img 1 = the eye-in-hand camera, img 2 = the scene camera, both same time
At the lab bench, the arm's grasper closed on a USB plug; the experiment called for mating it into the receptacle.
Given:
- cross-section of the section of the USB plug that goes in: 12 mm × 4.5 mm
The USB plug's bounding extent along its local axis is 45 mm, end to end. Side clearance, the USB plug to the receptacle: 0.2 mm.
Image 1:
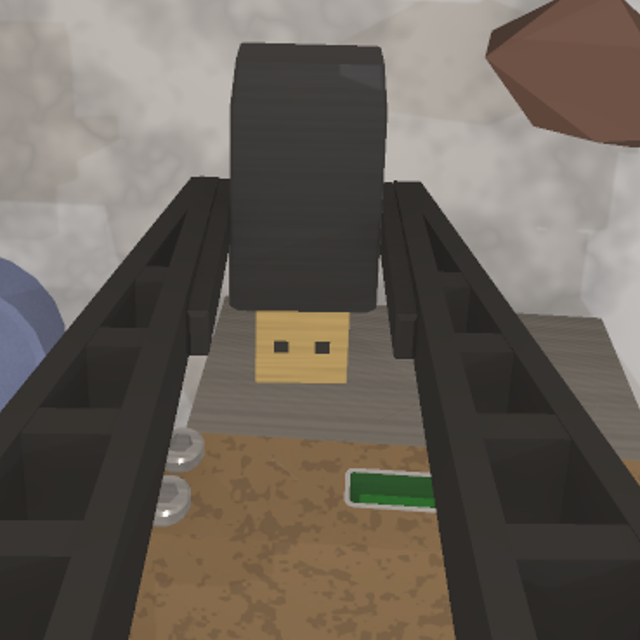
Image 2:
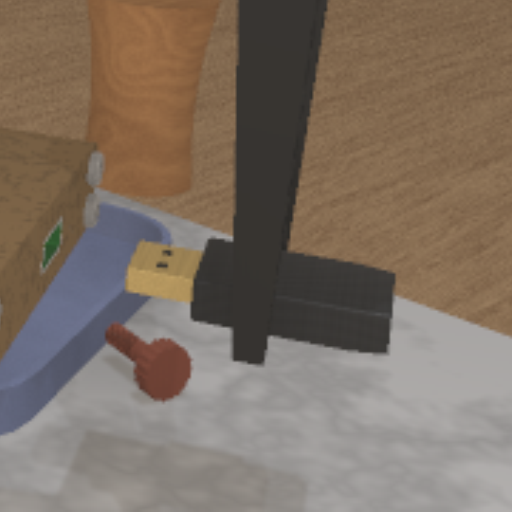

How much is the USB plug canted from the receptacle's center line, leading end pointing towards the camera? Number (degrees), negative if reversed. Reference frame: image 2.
0
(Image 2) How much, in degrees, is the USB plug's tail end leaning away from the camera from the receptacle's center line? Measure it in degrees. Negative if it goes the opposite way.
0
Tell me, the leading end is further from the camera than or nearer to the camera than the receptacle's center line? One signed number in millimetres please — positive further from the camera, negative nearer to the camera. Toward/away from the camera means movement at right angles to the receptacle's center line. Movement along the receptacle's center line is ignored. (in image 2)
15
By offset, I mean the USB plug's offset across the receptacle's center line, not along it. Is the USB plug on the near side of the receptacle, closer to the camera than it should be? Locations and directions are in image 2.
No
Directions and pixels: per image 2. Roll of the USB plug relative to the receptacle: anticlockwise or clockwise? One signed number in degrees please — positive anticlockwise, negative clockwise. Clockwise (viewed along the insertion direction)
4
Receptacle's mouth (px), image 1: [397, 490]
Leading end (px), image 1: [301, 372]
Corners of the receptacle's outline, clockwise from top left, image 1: [350, 471], [443, 477], [446, 509], [349, 502]
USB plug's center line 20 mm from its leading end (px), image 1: [305, 239]
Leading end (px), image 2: [132, 265]
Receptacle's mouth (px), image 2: [52, 245]
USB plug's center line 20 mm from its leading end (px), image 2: [244, 285]
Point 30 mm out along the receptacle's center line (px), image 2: [227, 277]
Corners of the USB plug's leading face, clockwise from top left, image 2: [139, 239], [137, 262], [124, 291], [126, 267]
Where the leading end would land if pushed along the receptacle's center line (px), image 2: [66, 253]
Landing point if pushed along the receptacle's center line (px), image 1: [299, 445]
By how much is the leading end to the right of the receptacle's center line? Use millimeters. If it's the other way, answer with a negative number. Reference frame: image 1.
-13
